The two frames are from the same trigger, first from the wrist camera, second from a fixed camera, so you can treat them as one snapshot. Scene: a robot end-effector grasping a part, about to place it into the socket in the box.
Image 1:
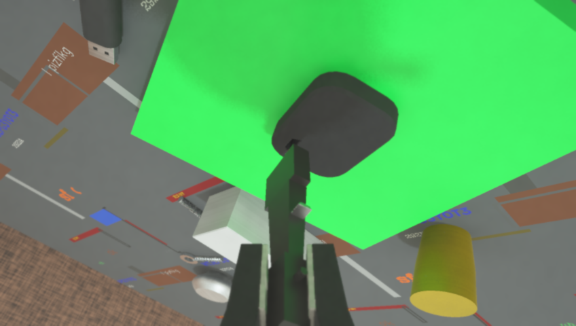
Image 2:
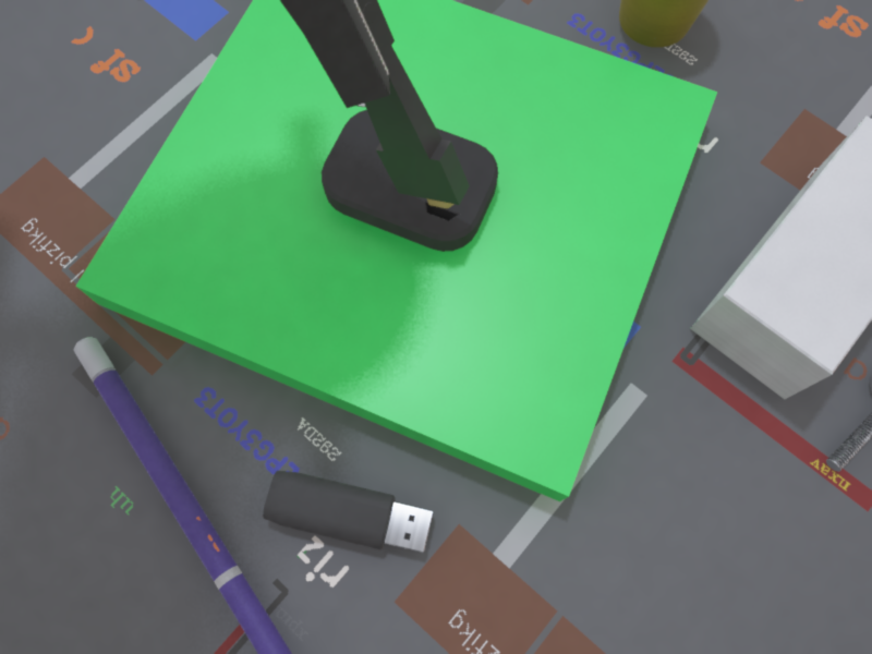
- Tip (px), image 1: (287, 155)
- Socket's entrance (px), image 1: (291, 145)
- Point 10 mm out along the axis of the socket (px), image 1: (285, 163)
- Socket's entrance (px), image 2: (440, 212)
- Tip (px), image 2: (440, 204)
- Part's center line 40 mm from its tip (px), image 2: (394, 106)
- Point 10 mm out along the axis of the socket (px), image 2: (440, 196)
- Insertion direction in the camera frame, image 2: [0.00, 0.32, 0.95]
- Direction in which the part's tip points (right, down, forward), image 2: [0.30, 0.50, 0.81]
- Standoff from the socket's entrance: 5.8 mm
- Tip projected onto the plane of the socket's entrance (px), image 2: (440, 213)
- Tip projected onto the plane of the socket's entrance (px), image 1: (290, 144)
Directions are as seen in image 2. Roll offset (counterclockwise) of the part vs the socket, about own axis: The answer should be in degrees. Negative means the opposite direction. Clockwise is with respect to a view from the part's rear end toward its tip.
-1.9
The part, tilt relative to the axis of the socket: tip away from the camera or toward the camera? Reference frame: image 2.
Toward
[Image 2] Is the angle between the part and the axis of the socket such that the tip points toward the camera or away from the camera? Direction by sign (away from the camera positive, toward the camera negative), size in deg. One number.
-13.1
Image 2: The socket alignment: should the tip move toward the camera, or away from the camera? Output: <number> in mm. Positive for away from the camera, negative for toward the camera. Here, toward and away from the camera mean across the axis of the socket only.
+0.4
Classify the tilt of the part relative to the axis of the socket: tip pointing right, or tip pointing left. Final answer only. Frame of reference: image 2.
Right
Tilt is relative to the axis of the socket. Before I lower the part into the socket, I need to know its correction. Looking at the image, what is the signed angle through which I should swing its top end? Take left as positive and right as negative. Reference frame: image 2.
-17.7°
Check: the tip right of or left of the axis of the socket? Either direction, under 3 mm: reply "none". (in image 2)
none
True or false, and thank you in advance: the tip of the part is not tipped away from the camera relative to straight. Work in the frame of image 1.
False
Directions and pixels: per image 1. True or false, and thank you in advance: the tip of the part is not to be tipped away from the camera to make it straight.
True
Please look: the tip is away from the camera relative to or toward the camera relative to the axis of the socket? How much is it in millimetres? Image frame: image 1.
Away, 0.1 mm
